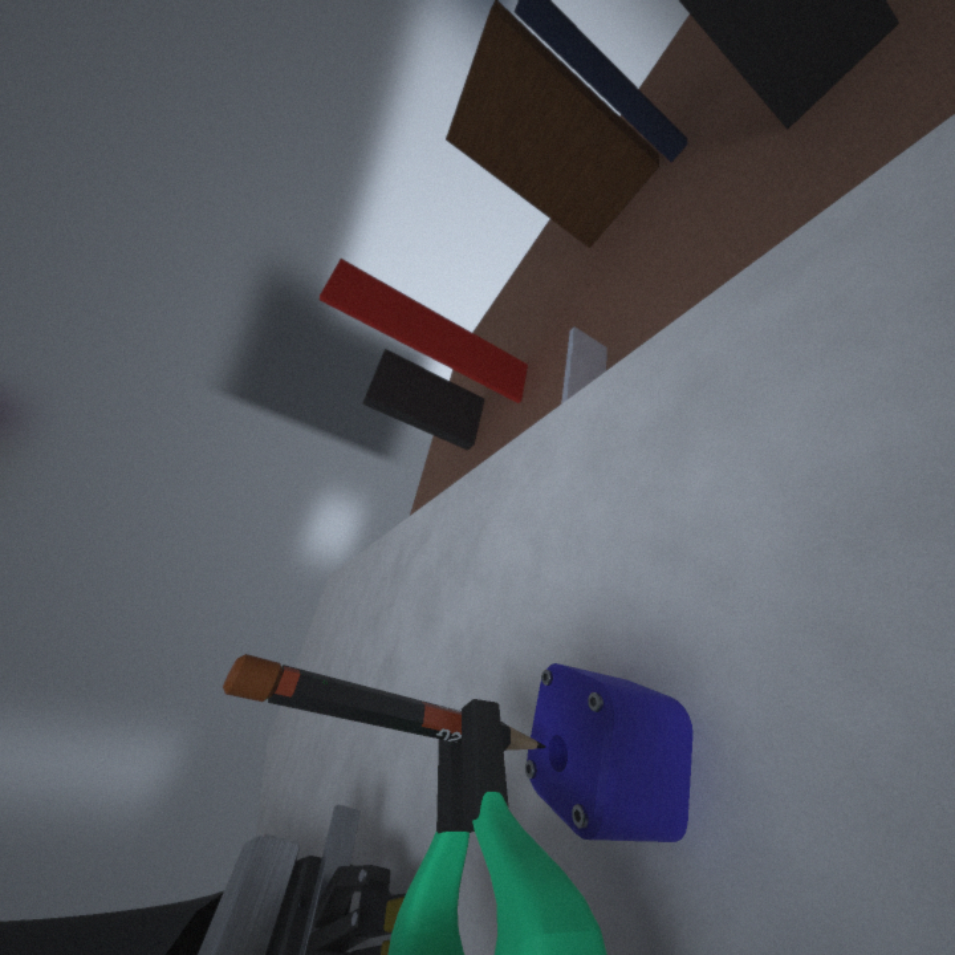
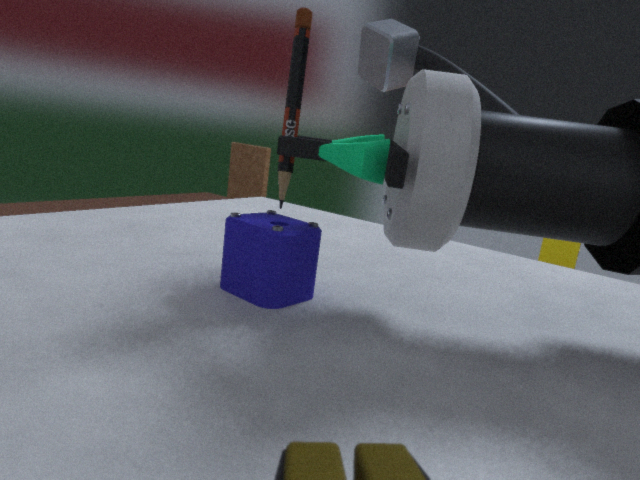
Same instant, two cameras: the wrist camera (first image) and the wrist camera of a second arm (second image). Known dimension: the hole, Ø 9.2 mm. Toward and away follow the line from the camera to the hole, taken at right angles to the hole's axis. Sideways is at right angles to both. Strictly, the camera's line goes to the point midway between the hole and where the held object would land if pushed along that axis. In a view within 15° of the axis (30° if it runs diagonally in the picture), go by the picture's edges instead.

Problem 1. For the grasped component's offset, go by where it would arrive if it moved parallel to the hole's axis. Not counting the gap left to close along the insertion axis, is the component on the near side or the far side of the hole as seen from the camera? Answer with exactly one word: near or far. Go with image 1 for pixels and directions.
near
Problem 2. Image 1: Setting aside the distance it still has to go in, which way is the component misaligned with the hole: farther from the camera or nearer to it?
Nearer
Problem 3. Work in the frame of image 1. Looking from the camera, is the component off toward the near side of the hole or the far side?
Near side
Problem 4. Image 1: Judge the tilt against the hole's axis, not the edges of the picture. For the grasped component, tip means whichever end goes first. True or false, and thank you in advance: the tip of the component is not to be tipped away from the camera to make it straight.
True
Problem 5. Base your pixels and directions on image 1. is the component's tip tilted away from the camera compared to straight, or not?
yes
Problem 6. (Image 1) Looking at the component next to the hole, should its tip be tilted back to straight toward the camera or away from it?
Its tip should be tilted back toward the camera.
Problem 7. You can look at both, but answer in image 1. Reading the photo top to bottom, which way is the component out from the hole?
Toward the top
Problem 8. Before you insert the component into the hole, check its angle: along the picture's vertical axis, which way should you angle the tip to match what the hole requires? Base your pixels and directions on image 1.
Up
